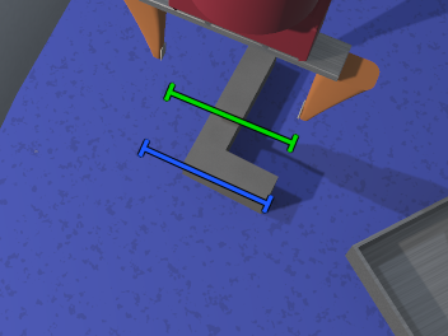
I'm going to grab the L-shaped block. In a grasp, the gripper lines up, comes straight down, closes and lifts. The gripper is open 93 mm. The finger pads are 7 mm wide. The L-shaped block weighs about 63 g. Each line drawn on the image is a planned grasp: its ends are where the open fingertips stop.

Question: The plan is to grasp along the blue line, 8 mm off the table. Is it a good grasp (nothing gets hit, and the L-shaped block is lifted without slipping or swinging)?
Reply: No.
